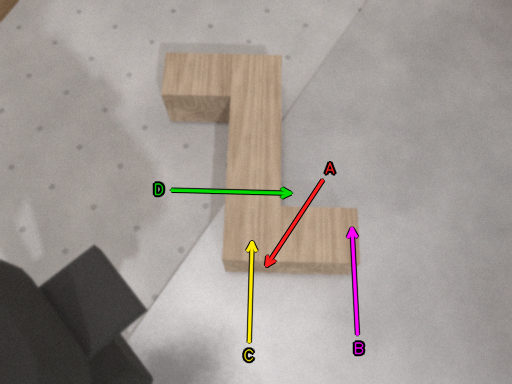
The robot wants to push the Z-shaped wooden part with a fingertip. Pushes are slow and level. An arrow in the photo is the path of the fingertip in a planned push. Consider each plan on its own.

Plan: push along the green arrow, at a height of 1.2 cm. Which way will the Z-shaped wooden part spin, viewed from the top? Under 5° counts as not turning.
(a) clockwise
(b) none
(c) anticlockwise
c

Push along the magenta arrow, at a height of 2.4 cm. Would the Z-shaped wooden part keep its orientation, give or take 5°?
No
